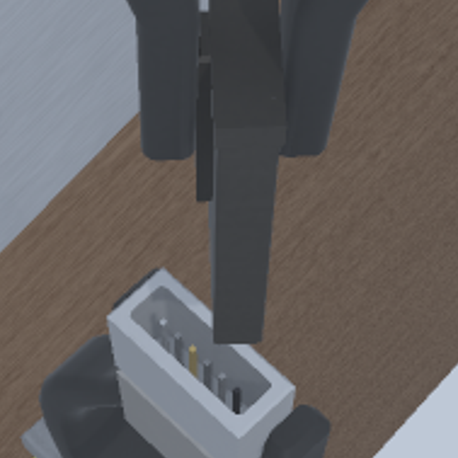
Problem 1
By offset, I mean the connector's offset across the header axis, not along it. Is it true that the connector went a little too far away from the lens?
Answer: Yes

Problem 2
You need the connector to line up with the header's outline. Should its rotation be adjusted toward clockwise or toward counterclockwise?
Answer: It should be adjusted toward counterclockwise.

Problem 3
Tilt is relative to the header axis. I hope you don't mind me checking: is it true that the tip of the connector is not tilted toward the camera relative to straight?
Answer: No

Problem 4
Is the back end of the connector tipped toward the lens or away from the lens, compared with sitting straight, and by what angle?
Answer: Away from the lens, 6.5°

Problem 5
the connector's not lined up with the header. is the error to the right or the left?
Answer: to the right

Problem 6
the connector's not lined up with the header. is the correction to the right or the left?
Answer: to the left

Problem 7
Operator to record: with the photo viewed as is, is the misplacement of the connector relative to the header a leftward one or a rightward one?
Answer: Rightward
